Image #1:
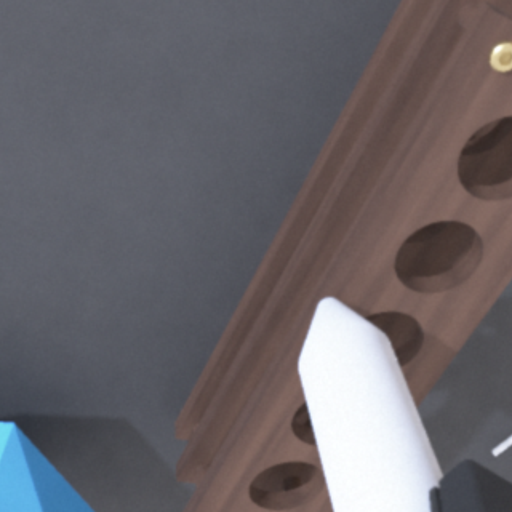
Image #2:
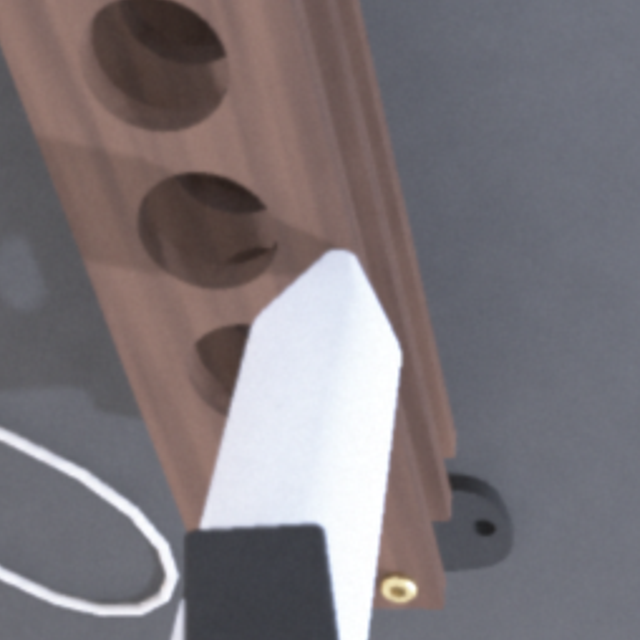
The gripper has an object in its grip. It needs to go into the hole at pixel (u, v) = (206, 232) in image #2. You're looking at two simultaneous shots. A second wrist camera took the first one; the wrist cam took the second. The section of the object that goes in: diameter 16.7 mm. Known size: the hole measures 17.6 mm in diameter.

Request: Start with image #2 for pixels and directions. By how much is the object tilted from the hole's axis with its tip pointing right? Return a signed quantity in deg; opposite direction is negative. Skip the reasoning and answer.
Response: -1
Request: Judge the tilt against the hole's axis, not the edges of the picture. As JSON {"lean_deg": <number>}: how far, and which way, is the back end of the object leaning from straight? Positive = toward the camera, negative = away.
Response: {"lean_deg": -3}
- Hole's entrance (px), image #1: (382,343)
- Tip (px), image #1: (328,306)
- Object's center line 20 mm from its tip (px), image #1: (352,379)
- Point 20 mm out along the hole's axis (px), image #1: (406,420)
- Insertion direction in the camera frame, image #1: [-0.21, -0.58, 0.78]
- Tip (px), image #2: (340,263)
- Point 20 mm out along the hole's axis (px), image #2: (167,340)
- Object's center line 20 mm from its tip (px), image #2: (317,384)
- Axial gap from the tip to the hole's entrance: 0.3 mm
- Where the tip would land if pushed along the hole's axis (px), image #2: (340,261)
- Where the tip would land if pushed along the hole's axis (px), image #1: (328,305)
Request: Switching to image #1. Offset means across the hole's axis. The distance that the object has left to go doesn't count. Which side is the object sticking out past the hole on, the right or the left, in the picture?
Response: left
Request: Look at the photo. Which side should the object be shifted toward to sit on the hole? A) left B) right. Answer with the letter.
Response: B
